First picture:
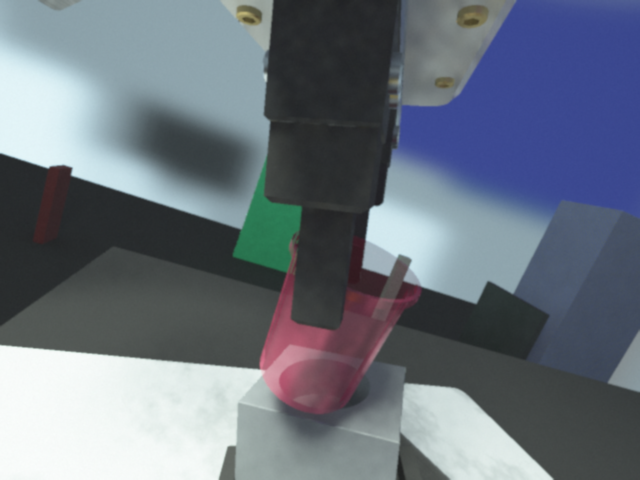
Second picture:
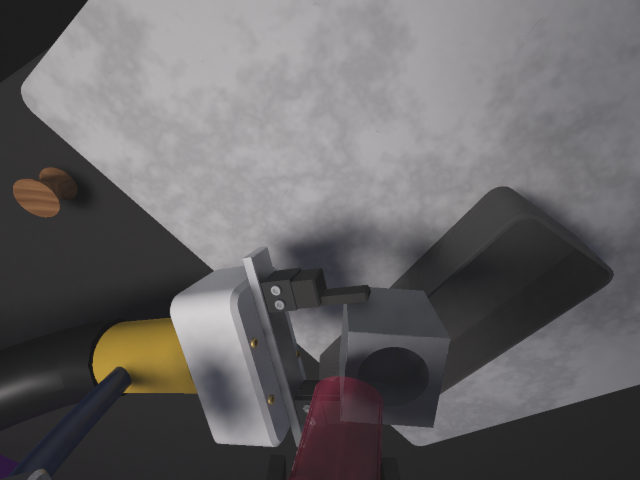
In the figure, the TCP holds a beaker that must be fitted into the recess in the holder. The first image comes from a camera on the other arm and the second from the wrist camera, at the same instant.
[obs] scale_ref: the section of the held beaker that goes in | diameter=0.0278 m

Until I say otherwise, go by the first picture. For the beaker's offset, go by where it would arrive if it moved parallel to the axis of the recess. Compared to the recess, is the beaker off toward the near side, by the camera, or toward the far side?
Toward the near side, 19.7 mm.
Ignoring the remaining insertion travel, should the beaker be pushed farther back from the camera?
Yes.
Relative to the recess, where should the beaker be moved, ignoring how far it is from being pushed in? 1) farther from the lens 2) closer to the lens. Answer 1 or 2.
1
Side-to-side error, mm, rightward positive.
-5.7 mm
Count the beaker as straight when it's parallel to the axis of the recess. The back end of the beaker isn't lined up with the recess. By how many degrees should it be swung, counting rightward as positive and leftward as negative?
-16°
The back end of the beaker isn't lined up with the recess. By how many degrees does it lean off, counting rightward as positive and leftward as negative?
+16°
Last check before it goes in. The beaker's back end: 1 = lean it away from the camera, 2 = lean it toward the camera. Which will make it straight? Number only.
1
